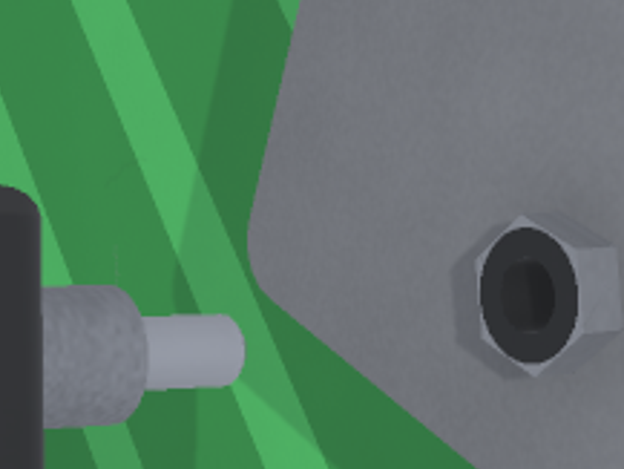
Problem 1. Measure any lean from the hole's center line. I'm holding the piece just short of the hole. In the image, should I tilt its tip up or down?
Up
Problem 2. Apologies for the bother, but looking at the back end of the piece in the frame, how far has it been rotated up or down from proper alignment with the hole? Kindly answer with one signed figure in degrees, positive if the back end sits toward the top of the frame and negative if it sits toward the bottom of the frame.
+3°
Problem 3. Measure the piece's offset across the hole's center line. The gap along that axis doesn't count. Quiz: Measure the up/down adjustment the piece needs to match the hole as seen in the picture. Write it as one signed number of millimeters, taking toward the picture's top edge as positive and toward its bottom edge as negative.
+1.9 mm
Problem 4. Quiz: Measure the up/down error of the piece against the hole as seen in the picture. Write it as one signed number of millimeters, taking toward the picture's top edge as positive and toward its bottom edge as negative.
-1.9 mm
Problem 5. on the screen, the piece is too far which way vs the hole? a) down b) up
a
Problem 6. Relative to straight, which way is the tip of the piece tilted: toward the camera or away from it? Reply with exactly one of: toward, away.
away
